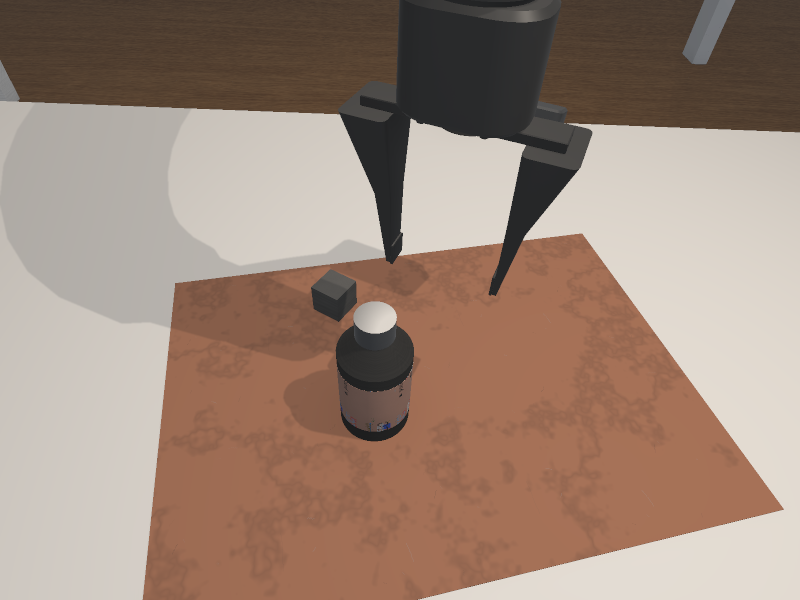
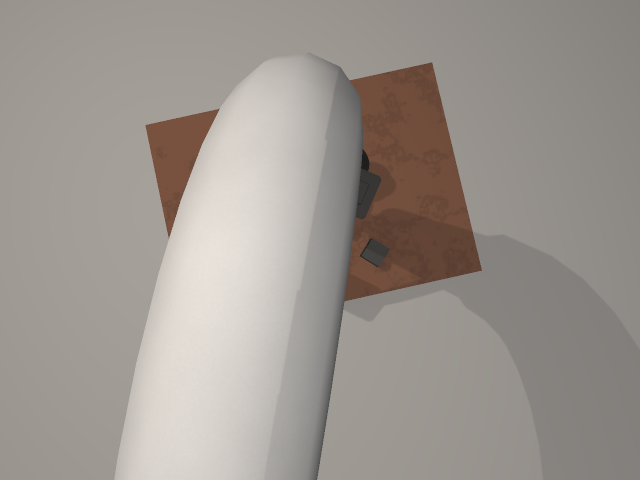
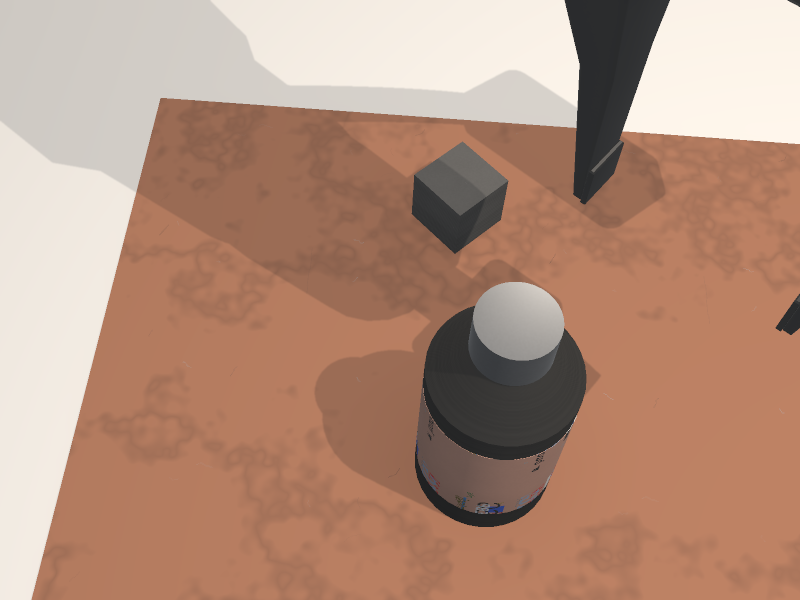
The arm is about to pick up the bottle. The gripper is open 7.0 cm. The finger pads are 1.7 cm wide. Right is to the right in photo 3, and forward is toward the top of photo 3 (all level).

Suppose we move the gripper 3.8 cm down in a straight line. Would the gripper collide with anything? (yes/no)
no
